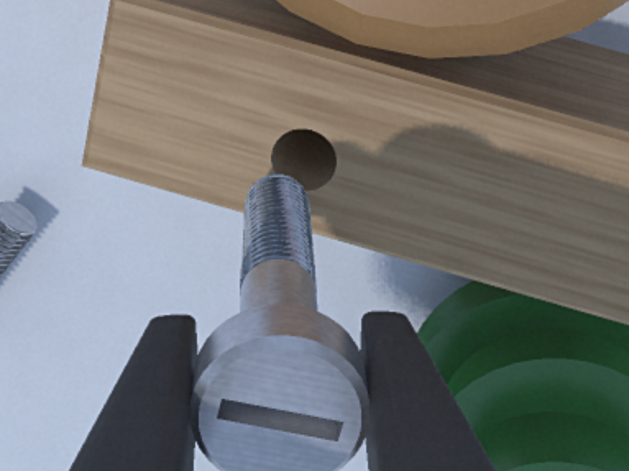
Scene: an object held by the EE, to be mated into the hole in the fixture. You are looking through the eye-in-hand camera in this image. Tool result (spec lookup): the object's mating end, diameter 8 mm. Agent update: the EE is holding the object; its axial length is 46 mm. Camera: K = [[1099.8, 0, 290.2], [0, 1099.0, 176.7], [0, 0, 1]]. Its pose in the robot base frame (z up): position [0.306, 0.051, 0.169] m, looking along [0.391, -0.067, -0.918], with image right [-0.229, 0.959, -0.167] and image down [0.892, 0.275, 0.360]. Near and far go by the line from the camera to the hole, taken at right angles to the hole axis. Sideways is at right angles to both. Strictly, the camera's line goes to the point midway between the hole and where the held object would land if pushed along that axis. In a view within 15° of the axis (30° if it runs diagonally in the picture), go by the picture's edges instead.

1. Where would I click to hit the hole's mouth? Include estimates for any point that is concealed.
[303, 160]
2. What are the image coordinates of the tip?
[277, 202]
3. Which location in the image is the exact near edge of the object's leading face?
[289, 175]
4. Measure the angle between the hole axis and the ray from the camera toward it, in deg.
22
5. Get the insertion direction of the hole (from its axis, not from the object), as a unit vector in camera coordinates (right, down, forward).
[0.17, -0.36, 0.92]
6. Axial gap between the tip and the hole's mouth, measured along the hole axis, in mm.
4.9 mm
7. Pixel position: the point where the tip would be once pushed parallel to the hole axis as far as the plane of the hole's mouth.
[284, 187]
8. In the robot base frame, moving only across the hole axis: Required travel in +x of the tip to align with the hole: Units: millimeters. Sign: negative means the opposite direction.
-4.4
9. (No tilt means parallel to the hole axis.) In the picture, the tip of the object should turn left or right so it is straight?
right
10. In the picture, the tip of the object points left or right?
left
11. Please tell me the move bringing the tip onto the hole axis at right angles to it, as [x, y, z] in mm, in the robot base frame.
[-4.4, 1.5, 0.0]
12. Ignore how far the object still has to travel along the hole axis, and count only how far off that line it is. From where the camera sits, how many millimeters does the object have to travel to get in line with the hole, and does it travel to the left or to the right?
0.8 mm, to the right
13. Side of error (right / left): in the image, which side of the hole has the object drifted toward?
Left
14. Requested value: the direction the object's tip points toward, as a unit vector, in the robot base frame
[0.04, -0.18, -0.98]
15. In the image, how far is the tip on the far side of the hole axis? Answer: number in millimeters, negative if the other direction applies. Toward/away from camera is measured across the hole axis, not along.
4.6
